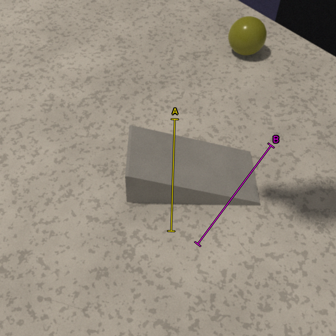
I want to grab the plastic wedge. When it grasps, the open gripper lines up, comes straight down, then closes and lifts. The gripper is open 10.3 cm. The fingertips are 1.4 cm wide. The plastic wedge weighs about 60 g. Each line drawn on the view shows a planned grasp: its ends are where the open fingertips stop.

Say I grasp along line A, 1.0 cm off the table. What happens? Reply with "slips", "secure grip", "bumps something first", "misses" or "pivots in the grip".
secure grip
